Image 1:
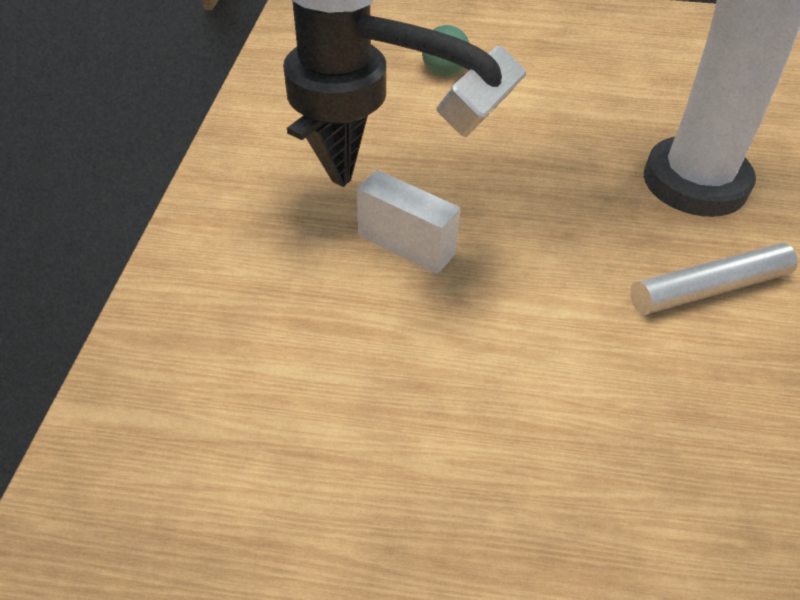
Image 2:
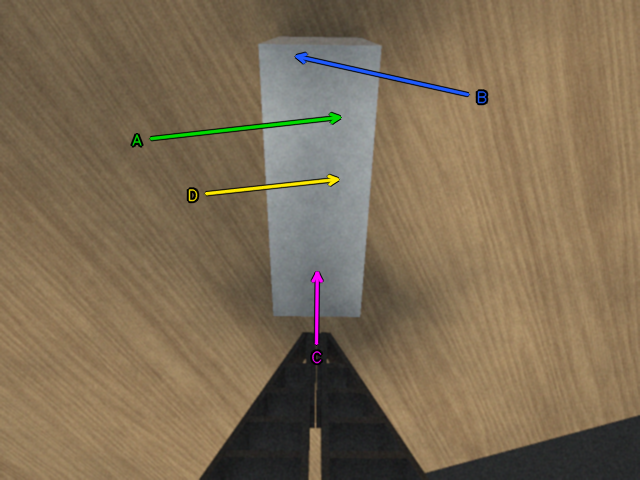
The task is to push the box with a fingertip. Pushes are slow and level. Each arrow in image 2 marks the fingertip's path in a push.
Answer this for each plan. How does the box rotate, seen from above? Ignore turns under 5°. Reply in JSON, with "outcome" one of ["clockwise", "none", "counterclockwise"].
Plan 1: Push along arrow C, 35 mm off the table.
{"outcome": "none"}
